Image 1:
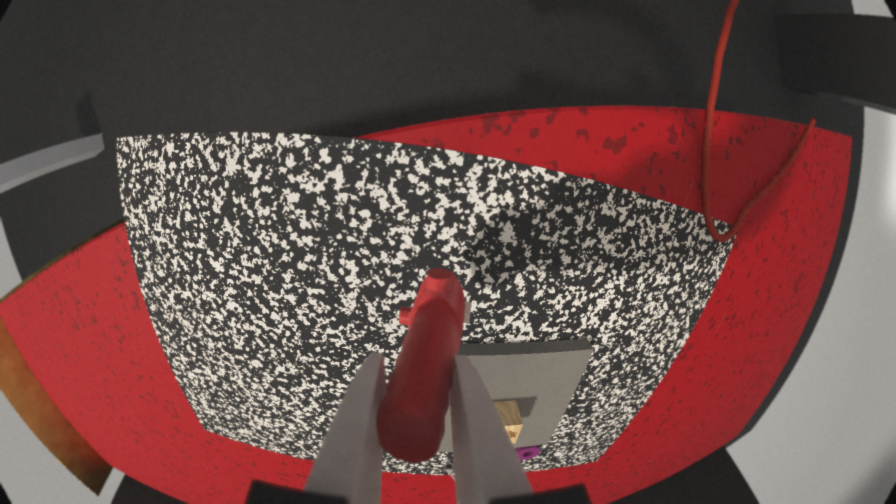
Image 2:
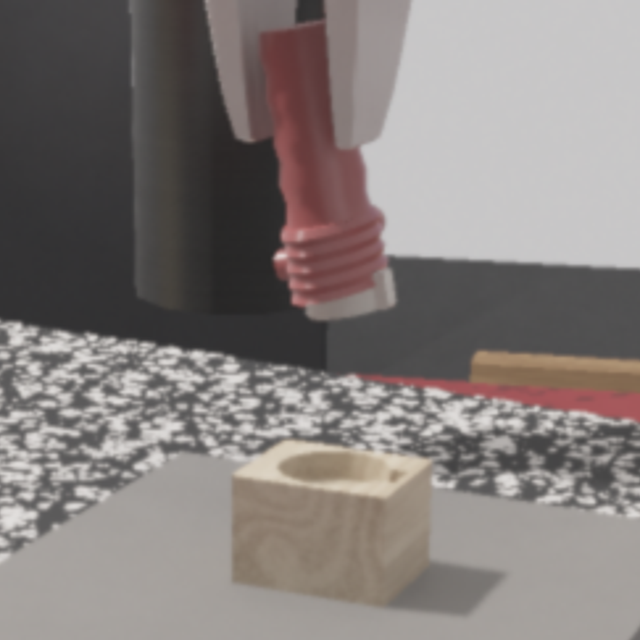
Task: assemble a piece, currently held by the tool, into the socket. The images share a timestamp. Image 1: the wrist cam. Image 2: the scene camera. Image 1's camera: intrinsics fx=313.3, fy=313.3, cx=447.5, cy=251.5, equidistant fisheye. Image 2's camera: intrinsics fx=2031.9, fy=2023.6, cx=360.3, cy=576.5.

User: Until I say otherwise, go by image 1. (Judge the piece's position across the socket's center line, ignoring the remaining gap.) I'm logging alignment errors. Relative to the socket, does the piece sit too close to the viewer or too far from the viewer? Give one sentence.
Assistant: It sits too close to the viewer.

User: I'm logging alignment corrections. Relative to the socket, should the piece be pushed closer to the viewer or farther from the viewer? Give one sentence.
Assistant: It should be pushed farther from the viewer.
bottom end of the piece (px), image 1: (442, 303)
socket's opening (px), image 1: (497, 436)

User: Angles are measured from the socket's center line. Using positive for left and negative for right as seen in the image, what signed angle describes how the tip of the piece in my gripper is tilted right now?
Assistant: -11°

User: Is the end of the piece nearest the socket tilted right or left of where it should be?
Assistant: right
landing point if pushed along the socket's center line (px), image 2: (345, 318)
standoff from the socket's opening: 2 mm
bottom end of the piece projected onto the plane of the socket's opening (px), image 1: (442, 300)
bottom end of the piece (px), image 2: (345, 311)

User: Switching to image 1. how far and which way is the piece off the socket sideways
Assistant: 16 mm left

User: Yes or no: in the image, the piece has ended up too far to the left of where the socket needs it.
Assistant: Yes
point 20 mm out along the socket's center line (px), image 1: (502, 460)
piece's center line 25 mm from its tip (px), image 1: (432, 340)
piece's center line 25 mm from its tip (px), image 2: (329, 209)
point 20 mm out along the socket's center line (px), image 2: (335, 365)
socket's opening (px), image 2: (333, 467)
